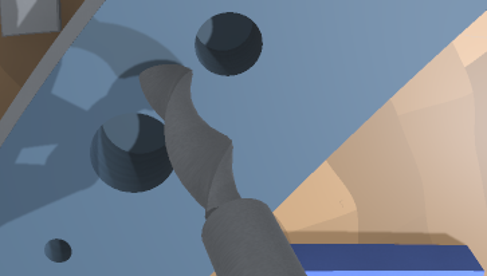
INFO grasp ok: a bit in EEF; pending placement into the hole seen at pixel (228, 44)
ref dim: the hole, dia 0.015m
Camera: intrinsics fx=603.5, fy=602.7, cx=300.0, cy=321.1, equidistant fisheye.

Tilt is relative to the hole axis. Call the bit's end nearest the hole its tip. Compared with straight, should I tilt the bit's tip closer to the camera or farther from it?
Farther from the camera.
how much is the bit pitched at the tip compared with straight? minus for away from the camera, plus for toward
+11°
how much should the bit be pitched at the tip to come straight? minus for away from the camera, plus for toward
-11°
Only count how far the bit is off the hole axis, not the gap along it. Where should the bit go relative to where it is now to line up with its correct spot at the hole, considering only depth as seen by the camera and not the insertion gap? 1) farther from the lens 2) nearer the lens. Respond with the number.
2
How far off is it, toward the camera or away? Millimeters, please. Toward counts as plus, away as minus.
-5 mm
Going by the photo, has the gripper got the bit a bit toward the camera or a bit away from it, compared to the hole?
A bit away from the camera, 5 mm.
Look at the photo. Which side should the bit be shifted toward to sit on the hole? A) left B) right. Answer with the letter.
B
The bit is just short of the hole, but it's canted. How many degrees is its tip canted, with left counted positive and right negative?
+13°
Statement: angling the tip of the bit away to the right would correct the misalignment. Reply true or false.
true
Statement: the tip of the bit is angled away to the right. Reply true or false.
false
